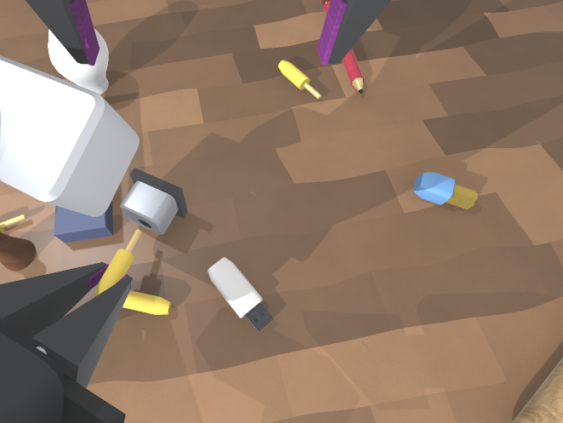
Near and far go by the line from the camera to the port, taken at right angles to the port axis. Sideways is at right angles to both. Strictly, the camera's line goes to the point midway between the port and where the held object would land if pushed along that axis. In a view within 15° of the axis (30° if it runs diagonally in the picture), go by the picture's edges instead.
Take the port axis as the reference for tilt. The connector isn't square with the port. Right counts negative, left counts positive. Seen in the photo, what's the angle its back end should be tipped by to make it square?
2°
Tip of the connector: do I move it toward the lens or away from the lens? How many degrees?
Toward the lens, 15°
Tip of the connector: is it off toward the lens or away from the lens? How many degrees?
Away from the lens, 15°
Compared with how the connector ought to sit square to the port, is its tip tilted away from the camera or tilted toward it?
Away from the camera
